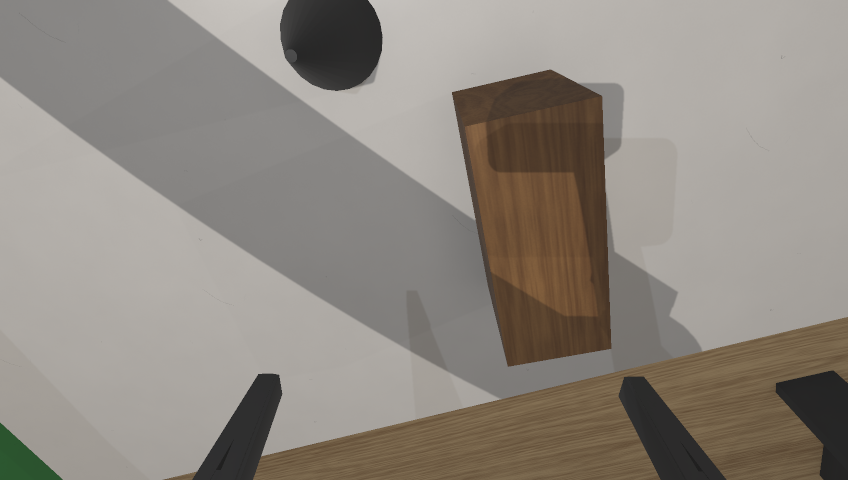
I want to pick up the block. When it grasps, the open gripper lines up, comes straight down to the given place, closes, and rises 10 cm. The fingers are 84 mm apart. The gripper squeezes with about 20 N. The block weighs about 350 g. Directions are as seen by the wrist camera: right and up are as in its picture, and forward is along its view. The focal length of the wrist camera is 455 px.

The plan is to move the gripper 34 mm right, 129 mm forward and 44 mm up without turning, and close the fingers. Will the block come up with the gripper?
No.
